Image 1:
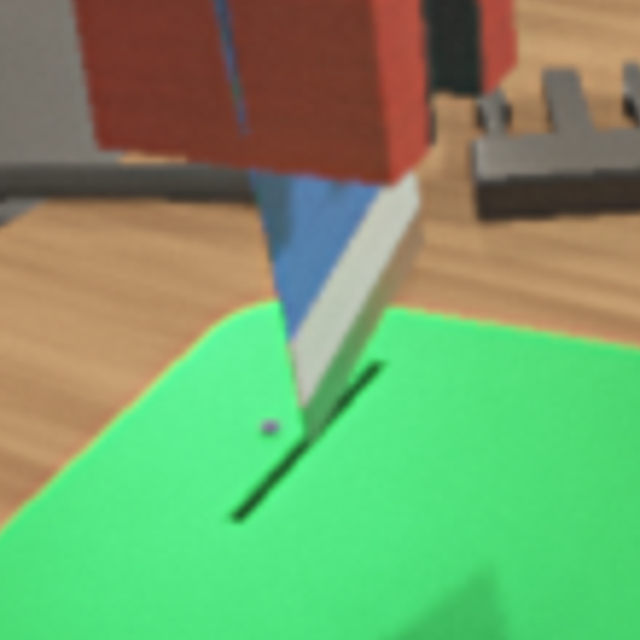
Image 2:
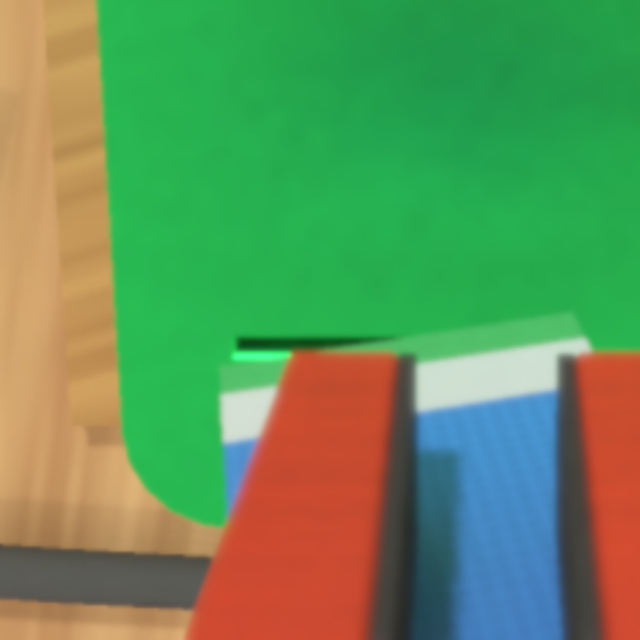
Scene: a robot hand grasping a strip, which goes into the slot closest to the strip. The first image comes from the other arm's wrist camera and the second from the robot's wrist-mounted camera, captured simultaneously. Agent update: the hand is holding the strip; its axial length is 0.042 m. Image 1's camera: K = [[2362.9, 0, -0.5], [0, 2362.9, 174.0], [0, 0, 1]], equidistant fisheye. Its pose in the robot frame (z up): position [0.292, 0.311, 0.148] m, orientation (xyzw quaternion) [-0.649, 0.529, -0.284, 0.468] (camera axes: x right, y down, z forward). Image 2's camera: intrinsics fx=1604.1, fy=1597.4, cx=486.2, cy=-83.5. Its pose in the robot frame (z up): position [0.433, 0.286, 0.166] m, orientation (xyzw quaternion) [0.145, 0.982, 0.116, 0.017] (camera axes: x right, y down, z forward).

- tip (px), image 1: [368, 339]
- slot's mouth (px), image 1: [310, 436]
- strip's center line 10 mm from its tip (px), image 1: [350, 238]
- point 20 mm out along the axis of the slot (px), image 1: [293, 220]
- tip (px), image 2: [399, 342]
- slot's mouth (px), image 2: [402, 347]
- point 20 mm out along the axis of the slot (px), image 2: [387, 490]
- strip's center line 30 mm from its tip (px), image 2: [470, 604]
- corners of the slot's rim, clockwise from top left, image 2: [235, 339], [569, 339], [569, 355], [235, 355]
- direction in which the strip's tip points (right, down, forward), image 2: [-0.19, -0.24, 0.95]
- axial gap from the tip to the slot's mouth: 1.1 cm
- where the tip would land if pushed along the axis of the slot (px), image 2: [406, 277]
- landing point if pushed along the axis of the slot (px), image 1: [375, 452]

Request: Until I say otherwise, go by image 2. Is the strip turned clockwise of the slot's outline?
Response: No.

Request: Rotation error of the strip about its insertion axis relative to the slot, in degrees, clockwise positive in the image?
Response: -4

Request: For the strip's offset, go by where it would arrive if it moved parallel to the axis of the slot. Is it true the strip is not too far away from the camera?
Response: Yes

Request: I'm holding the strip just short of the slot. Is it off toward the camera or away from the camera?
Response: It's off toward the camera.

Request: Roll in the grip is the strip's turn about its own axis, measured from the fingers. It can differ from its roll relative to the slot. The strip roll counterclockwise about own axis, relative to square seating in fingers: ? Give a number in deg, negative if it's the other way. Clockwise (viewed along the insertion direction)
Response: 4

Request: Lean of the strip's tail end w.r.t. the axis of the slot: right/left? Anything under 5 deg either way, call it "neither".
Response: right

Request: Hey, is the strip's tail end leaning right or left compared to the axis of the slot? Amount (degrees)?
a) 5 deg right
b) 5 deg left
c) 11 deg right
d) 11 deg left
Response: c
